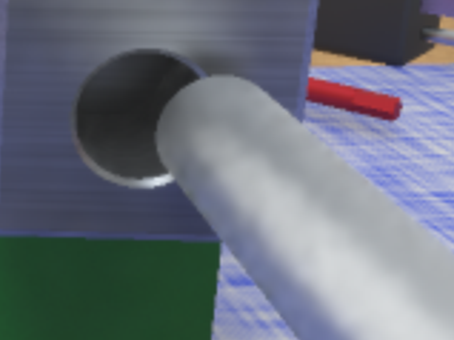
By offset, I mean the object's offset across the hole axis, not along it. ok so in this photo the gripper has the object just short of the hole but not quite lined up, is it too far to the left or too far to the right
too far to the right
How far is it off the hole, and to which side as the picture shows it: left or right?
7 mm to the right
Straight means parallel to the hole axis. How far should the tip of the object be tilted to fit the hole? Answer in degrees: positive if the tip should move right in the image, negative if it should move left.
+4°
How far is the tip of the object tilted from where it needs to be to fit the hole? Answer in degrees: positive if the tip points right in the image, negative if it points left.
-4°
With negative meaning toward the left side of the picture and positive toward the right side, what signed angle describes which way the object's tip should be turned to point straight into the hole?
+4°
